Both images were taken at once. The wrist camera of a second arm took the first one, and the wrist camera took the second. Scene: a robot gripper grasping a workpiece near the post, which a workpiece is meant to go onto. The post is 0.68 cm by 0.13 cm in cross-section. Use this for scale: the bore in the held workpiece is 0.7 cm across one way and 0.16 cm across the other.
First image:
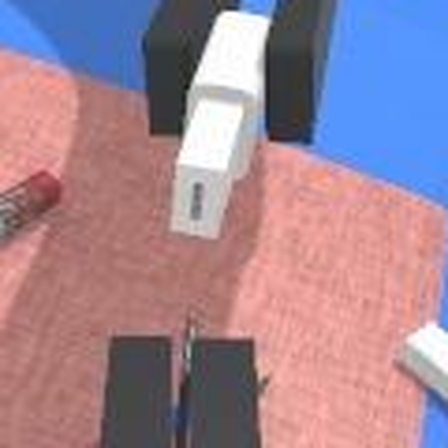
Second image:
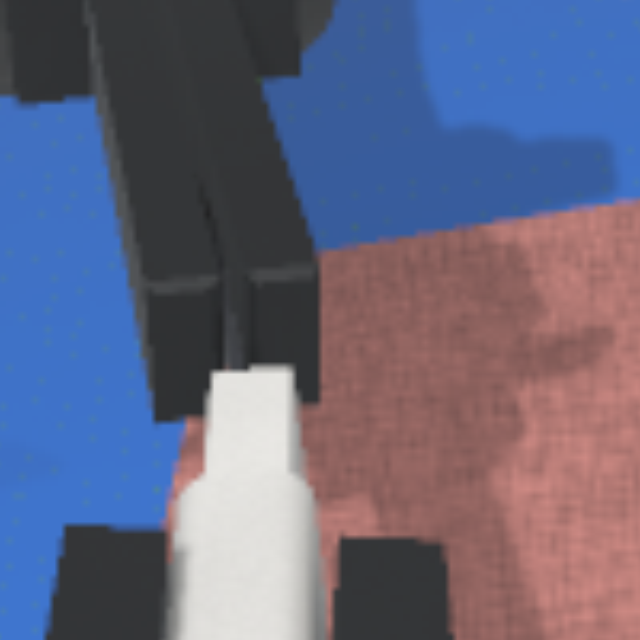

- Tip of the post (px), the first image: x=191, y=330
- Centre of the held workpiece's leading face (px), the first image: x=196, y=202
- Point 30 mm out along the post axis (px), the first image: x=205, y=185
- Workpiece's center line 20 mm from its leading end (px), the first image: x=218, y=131
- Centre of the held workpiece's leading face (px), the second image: x=259, y=427
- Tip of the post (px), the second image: x=236, y=377
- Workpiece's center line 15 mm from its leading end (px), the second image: x=255, y=527
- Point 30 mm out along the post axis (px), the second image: x=262, y=523
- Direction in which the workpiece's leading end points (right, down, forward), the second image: [0.05, -0.63, 0.78]
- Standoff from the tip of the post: 0.0208 m
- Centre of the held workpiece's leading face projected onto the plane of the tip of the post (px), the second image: x=241, y=334
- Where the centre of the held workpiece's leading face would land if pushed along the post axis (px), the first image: x=186, y=306
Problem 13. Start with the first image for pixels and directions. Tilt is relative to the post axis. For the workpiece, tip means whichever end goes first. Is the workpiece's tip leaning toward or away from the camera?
It's leaning toward the camera.
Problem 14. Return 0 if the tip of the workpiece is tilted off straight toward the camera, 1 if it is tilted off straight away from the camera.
0
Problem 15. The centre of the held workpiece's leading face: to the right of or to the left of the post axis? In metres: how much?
0.0010 m left
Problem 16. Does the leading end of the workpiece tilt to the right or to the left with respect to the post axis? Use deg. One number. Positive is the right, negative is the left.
-7
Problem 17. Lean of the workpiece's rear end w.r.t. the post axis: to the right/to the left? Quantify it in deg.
7° right
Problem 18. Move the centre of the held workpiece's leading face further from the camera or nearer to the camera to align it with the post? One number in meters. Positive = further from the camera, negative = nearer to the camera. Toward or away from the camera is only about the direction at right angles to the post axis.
0.0048
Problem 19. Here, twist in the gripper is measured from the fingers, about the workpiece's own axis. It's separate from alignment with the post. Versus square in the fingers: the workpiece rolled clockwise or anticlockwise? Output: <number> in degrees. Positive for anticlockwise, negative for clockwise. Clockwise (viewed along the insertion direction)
8
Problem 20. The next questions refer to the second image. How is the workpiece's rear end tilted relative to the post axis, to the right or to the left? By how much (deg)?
7° left
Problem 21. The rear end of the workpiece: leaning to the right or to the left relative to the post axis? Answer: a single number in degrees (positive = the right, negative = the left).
-7
